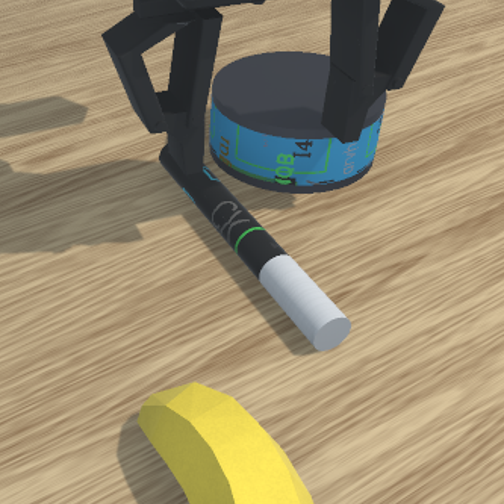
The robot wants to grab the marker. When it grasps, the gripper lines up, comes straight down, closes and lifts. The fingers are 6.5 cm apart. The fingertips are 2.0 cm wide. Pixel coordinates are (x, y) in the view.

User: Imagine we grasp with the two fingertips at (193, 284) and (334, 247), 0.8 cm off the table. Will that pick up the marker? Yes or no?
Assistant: Yes
